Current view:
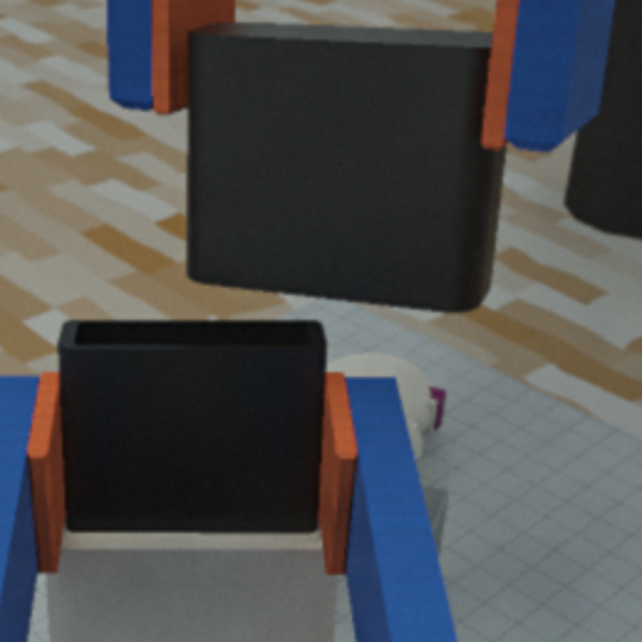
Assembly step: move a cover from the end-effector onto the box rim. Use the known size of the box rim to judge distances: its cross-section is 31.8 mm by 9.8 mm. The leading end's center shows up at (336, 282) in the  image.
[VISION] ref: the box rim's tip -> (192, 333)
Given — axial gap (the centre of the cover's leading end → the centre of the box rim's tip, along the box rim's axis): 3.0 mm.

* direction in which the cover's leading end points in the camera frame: [0.00, 0.90, 0.43]
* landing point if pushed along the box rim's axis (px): (334, 305)
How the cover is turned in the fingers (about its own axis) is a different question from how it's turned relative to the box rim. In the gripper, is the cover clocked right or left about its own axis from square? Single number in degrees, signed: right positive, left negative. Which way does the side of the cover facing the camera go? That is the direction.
6.3
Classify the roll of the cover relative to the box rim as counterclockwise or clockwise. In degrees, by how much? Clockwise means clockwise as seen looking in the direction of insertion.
21.0 deg clockwise
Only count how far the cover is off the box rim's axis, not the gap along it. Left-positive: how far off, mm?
-17.4 mm
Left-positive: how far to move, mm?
17.4 mm
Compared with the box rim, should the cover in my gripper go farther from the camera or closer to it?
It should go closer to the camera.
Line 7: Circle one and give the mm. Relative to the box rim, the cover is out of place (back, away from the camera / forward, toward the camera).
Back, away from the camera, 11.3 mm
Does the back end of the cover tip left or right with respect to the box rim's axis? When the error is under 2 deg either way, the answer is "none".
none
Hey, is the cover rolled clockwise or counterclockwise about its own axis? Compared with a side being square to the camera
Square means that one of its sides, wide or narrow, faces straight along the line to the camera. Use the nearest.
clockwise
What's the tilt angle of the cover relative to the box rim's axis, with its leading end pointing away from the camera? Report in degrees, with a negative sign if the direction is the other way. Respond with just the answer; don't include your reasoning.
-1.3
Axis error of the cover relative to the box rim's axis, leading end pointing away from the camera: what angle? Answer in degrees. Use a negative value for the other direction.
-1.3
